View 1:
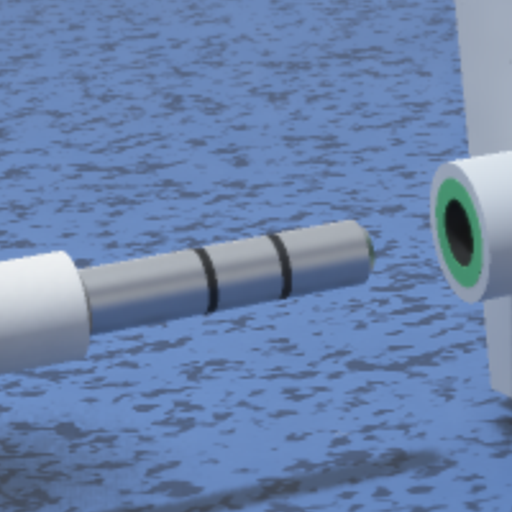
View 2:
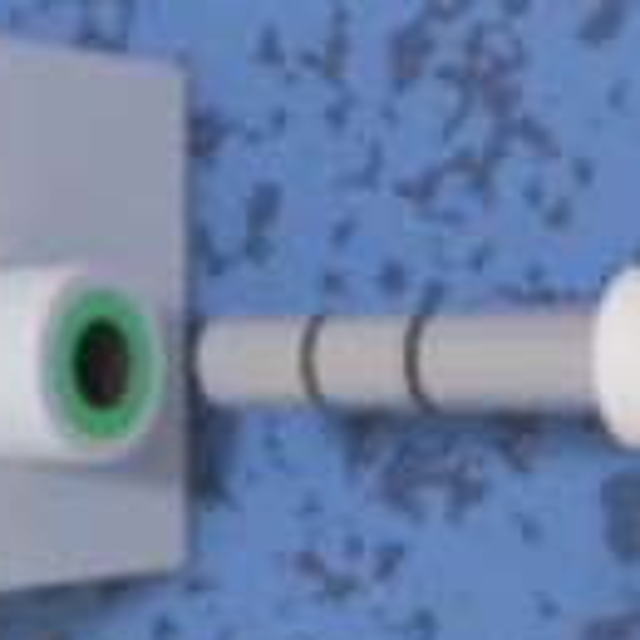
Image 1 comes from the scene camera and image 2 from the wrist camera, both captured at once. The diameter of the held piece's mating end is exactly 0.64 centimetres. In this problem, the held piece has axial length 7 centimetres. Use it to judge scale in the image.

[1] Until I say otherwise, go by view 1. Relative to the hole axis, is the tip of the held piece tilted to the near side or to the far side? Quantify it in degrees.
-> 0°

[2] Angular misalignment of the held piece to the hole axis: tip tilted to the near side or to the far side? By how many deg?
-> 0°

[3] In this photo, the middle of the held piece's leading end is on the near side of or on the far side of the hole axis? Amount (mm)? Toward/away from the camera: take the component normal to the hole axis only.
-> Near side, 0.2 mm

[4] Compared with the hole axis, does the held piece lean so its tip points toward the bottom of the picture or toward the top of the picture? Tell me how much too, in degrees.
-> 0°
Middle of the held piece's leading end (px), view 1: (365, 250)
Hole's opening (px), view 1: (459, 232)
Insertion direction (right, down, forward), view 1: [0.89, -0.19, 0.42]
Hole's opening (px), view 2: (102, 364)
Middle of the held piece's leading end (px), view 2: (216, 361)
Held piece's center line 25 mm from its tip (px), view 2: (557, 357)
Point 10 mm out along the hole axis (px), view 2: (215, 363)
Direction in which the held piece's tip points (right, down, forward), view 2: [-0.72, 0.00, 0.69]
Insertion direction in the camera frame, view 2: [-0.72, -0.01, 0.69]
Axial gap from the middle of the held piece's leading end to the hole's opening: 10.1 mm
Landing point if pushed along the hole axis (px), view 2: (102, 361)
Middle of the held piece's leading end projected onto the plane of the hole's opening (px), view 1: (460, 232)
